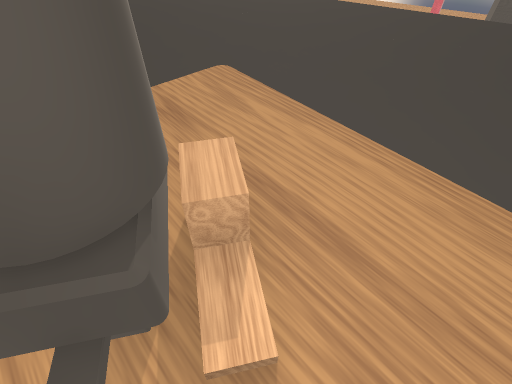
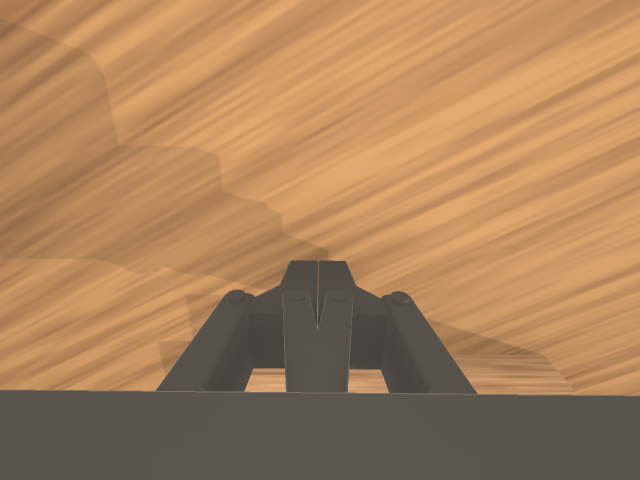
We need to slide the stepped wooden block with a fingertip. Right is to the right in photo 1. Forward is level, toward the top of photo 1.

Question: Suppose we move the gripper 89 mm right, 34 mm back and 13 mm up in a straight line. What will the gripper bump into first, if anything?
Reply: The stepped wooden block
